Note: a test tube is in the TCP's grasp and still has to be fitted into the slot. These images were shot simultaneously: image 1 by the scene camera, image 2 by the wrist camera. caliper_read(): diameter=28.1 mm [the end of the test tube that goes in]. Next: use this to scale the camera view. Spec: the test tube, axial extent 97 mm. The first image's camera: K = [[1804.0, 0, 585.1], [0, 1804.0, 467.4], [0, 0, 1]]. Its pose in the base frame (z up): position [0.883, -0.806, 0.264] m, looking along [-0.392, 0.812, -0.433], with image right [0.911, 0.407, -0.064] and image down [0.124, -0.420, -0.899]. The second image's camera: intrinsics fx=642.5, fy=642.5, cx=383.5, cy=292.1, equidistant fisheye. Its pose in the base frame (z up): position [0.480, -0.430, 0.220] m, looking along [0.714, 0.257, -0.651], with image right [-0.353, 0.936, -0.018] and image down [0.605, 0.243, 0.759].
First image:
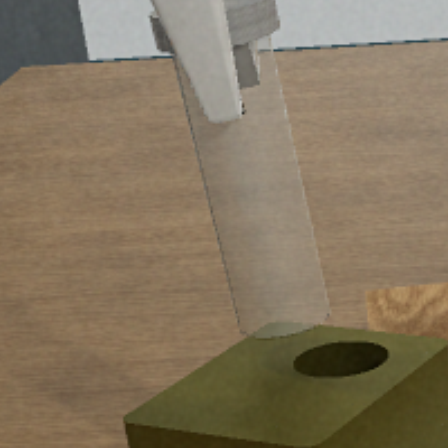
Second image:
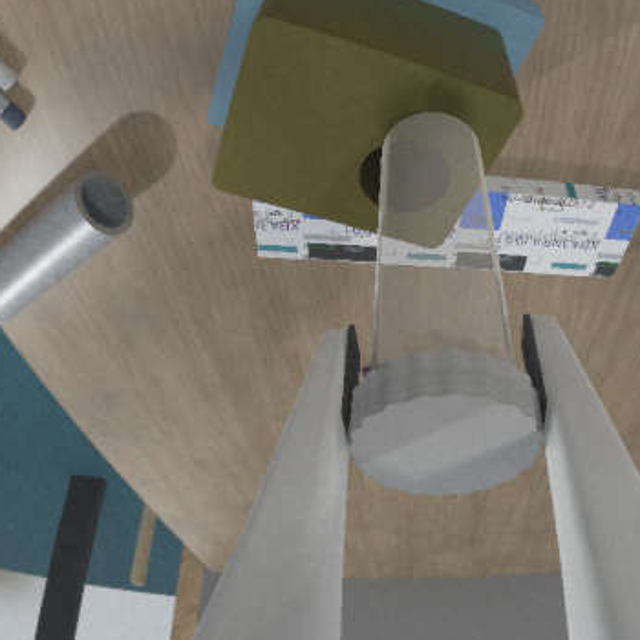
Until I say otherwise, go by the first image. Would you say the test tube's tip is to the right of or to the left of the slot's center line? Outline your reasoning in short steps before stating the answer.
Leading end at (285, 322), slot at (341, 359)
Gap along the axis ≈ 9.6 mm
Pushed straight in, it lands at (289, 352)
Its miss has a component of 49.9 px left
Scale that way ≈ 3.33 px/mm
Offset = 49.9 / 3.33 = 15.0 mm
So: left

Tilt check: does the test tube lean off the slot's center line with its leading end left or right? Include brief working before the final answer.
Leading end at (285, 322)
50 mm back along its center line: (248, 163)
If it were straight, that would be at (262, 162)
The difference has a component of 13.8 px left
At about 3.48 px/mm, that's 13.8 / 3.48 = 4.0 mm
Its back end leans asin(4.0 / 50) = 5° that way, so its leading end points right
So: right

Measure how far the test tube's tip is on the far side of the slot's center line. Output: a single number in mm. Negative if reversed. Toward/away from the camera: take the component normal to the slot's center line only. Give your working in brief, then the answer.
The first image: leading end at (285, 322), slot at (341, 359)
The second image: leading end at (431, 153), slot at (404, 178)
Let g be the gap along the axis, d the offset away from the first image's camera, and s the offset to the right in the first image
s ≈ -15.0 mm
In the first image it looks 12.9 mm out along the axis: 0.93 g + 0.37 d + 0.01 s = 12.9
In the second image it looks 7.6 mm across the axis (right is positive): 0.98 d + 0.21 s = 7.6
Solving: g = 9.7 mm, d = 11.0 mm
So: 11.0
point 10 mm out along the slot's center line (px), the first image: (337, 328)
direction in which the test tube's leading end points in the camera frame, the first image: [0.14, 0.89, 0.43]
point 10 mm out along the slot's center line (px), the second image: (404, 198)
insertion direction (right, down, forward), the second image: [0.02, -0.76, 0.65]
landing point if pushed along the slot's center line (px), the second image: (429, 133)

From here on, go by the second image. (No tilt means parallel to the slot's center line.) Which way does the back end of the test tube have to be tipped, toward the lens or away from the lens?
Away from the lens

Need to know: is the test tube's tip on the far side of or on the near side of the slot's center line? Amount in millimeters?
near side, 16.8 mm

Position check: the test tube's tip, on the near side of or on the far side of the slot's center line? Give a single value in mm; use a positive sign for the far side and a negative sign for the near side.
-16.8
